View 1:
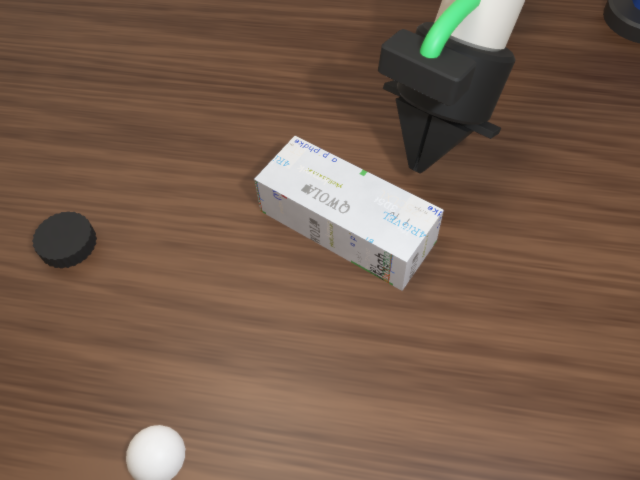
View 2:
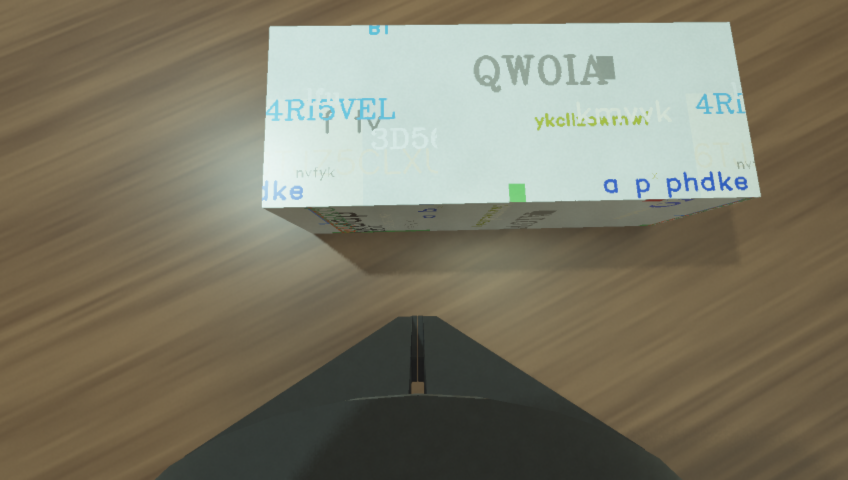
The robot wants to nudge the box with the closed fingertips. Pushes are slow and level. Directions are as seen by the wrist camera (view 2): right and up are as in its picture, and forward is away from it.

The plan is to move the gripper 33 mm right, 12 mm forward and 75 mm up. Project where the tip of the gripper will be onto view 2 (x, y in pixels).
(510, 110)

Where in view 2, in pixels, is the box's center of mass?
(492, 142)

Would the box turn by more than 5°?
No
